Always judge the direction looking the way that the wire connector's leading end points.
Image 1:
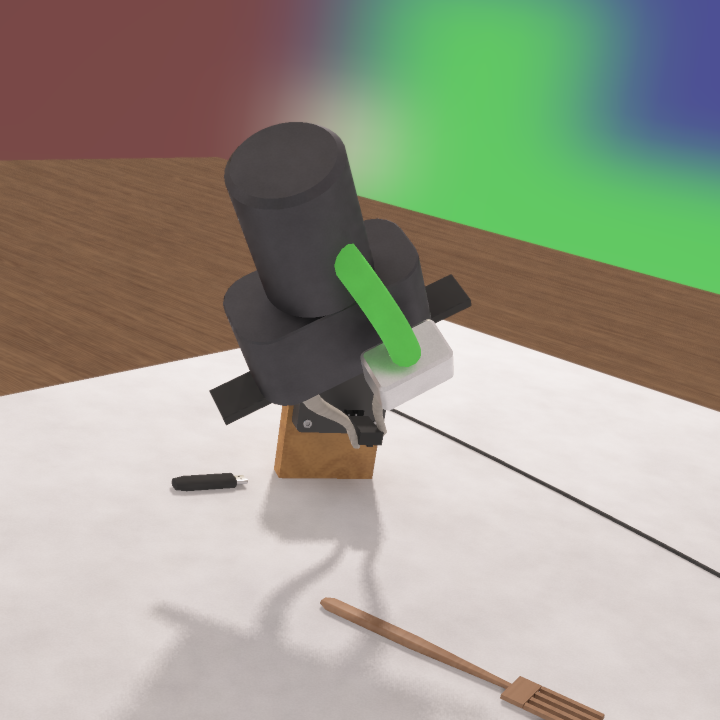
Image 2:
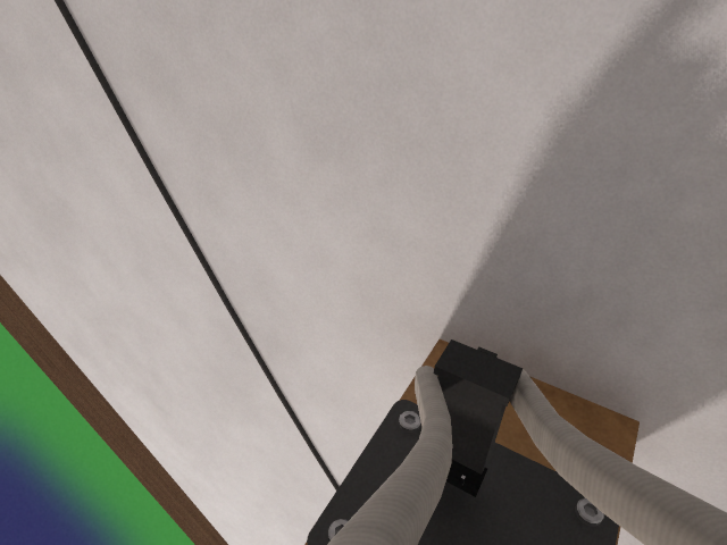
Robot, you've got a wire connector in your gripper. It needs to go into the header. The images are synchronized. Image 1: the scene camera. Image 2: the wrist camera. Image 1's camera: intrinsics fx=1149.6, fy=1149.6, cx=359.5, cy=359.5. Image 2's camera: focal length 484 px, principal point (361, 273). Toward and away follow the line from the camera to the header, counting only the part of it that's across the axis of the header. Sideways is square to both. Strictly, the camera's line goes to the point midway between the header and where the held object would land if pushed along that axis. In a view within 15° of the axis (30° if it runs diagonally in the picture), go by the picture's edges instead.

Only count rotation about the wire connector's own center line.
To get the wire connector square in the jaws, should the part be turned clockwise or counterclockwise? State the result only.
Counterclockwise
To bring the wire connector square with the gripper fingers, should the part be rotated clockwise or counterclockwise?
Counterclockwise
